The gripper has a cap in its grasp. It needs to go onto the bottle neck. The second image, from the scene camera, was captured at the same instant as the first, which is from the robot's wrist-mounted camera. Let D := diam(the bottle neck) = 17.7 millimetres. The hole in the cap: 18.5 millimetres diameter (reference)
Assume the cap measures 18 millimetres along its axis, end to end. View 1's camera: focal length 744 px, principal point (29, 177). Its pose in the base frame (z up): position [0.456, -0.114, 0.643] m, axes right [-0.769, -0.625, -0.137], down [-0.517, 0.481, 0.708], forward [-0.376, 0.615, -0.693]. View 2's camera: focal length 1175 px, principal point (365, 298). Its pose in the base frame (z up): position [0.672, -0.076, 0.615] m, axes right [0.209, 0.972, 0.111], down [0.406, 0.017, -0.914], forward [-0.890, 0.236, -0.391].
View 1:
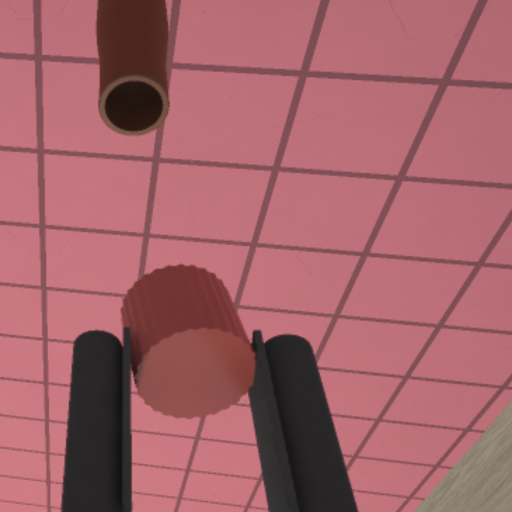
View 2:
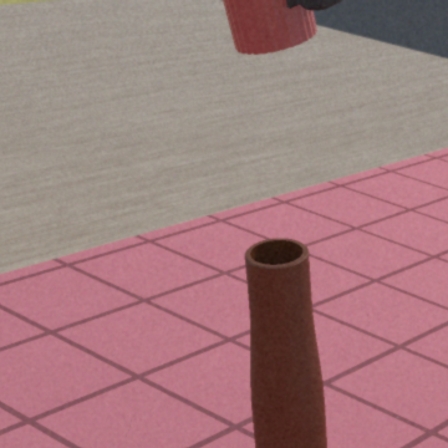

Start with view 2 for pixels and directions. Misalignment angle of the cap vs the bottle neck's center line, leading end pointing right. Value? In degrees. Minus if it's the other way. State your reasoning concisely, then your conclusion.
Leading end at (276, 39)
10 mm back along its center line: (267, 2)
If it were straight, that would be at (273, 1)
The difference has a component of 6.4 px left
At about 3.86 px/mm, that's 6.4 / 3.86 = 1.7 mm
Its back end leans asin(1.7 / 10) = 10° that way, so its leading end points right
Answer: +10
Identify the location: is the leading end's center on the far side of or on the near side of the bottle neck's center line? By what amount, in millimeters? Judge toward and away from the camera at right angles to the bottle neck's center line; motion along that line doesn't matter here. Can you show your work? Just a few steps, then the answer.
View 2: leading end at (276, 39), bottle neck at (276, 252)
View 1: leading end at (175, 308), bottle neck at (133, 106)
Let g be the gap along the axis, d the offset away from view 2's camera, and s the offset to the right in view 2
s ≈ 4.0 mm
In view 2 it looks 56.0 mm out along the axis: 0.89 g + 0.46 d = 56.0
In view 1 it looks 7.4 mm across the axis (right is positive): 0.61 d - 0.79 s = 7.4
Solving: g = 54.0 mm, d = 17.3 mm
Answer: 17.3 mm to the far side
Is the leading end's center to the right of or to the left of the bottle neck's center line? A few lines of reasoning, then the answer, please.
Leading end at (276, 39), bottle neck at (276, 252)
Gap along the axis ≈ 54.1 mm
Pushed straight on, it lands at (289, 223)
Its miss has a component of 14.4 px right
Scale that way ≈ 3.57 px/mm
Offset = 14.4 / 3.57 = 4.0 mm
Answer: Right
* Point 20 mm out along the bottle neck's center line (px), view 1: (134, 150)
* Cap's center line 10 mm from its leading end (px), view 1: (185, 342)
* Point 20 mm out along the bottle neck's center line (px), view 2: (271, 185)
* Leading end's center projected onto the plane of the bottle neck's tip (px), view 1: (163, 160)
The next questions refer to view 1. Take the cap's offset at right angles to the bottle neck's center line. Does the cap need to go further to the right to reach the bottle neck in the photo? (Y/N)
N
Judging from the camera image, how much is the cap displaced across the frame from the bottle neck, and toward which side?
6.8 mm toward the right
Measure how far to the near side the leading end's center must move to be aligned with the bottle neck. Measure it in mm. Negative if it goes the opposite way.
+16.5
